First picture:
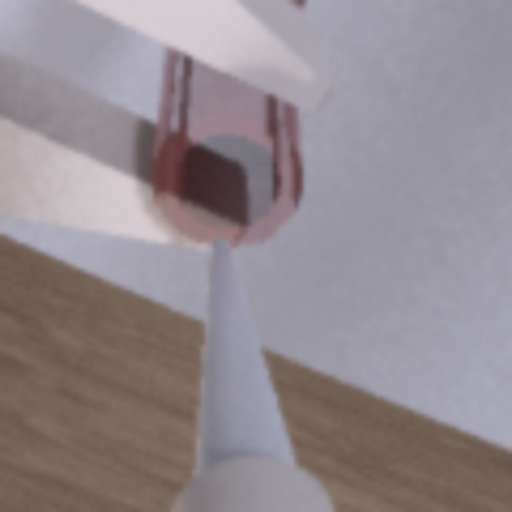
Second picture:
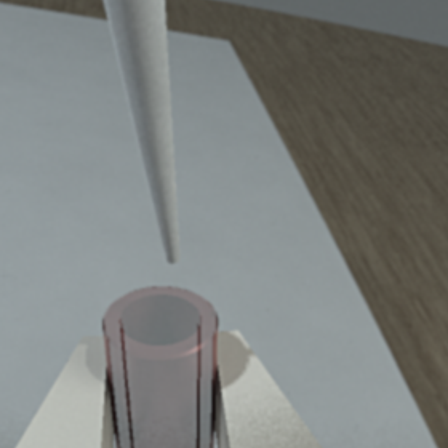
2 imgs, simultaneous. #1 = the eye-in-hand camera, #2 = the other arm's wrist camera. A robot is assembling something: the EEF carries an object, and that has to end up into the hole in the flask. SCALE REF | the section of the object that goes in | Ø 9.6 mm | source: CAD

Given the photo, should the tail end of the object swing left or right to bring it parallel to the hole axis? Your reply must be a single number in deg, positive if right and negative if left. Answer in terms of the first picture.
-3
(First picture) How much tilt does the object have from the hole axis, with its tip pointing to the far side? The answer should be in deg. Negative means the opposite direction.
+5
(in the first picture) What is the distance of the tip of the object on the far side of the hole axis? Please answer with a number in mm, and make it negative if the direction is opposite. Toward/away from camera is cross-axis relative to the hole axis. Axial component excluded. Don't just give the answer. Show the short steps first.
The first picture: tip at (219, 244), hole at (227, 182)
The second picture: tip at (173, 259), hole at (160, 318)
Let g be the gap along the axis, d the offset away from the first picture's camera, and s the offset to the right in the first picture
s ≈ -0.7 mm
In the first picture it looks 6.7 mm out along the axis: 0.46 g + 0.89 d = 6.7
In the second picture it looks 8.3 mm out along the axis: 0.77 g + 0.29 d + 0.57 s = 8.3
Solving: g = 10.5 mm, d = 2.1 mm
So: +2.1
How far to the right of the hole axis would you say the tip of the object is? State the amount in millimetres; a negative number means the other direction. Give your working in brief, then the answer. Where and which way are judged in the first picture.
Tip at (219, 244), hole at (227, 182)
Gap along the axis ≈ 10.5 mm
Pushed straight in, it lands at (221, 198)
Its miss has a component of 6.1 px left
Scale that way ≈ 8.91 px/mm
Offset = 6.1 / 8.91 = 0.7 mm
So: -0.7
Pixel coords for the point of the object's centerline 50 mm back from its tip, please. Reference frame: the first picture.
(248, 493)
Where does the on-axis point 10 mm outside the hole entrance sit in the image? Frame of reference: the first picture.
(226, 225)
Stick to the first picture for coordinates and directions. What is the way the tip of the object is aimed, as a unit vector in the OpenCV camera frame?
[-0.11, -0.31, 0.95]
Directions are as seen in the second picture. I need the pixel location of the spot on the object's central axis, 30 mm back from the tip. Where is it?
(142, 54)
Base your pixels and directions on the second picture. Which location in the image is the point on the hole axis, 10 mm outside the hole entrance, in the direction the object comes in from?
(158, 264)
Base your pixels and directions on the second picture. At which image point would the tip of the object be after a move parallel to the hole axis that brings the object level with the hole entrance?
(174, 317)
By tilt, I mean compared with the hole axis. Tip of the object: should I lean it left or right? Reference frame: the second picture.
Left.
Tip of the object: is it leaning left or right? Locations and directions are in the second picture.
Right.
